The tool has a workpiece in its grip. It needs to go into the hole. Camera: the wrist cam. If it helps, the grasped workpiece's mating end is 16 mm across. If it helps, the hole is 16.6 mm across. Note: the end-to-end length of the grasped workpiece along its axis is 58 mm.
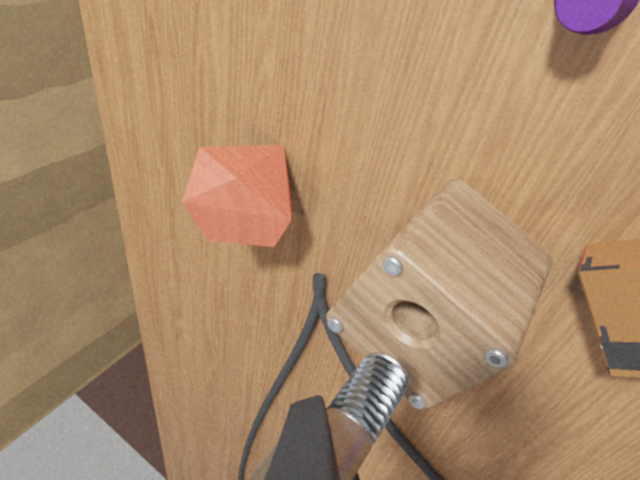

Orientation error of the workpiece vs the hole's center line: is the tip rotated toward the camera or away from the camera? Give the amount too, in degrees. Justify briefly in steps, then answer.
If it were straight, the workpiece would be seen about 55° from end-on
It's seen about 52° from end-on
Its rear end leans 55 - 52 = 3° toward the camera, so its tip points away from the camera
Answer: 3 deg away
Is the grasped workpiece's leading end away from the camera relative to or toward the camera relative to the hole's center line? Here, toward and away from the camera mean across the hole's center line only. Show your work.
Tip at (386, 371), hole at (411, 324)
Gap along the axis ≈ 20.7 mm
Pushed straight in, it lands at (414, 329)
Its miss has a component of 2.6 px away from the camera
Scale that way ≈ 1.97 px/mm
Offset = 2.6 / 1.97 = 1.3 mm
Answer: away
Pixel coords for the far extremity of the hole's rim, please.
(402, 337)
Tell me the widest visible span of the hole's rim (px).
51
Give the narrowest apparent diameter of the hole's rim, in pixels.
33
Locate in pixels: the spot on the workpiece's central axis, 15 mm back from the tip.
(362, 406)
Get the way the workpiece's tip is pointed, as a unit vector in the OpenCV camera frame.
[0.55, -0.45, 0.70]
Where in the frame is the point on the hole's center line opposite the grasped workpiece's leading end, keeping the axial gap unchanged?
(383, 366)
